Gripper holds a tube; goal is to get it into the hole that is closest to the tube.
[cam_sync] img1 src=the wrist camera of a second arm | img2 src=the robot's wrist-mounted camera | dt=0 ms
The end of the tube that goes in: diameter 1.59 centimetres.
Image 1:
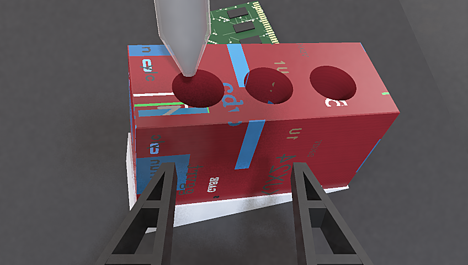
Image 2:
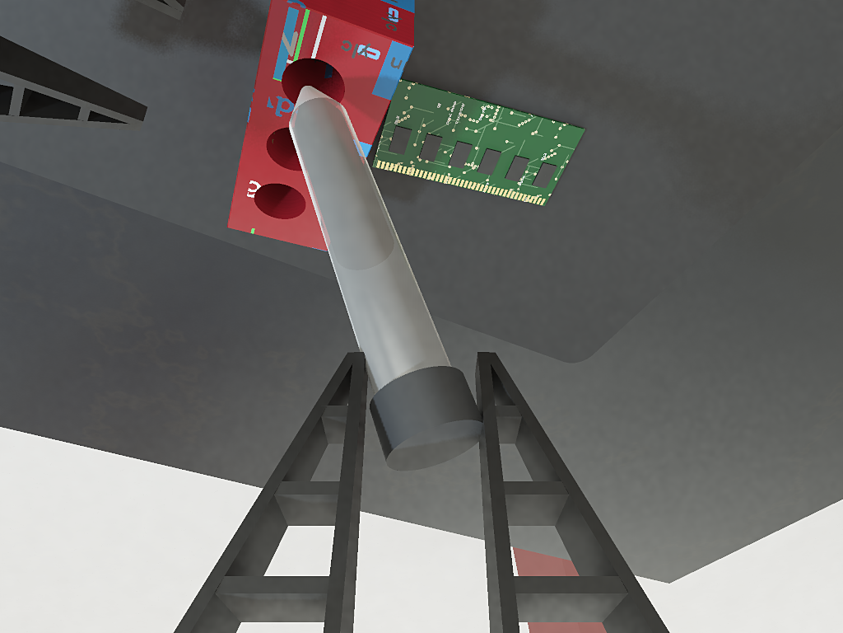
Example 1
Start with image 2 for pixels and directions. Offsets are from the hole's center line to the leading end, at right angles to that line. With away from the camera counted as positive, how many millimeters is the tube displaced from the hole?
-4.3 mm
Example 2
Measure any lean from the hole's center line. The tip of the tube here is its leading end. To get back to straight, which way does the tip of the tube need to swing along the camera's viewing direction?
Toward the camera
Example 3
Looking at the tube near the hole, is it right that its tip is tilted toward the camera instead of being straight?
No
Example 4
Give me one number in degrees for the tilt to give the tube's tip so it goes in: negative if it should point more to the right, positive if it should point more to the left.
-17.5°
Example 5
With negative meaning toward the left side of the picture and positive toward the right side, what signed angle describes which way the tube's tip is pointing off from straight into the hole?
-17.5°
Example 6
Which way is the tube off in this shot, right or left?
It's off to the left.
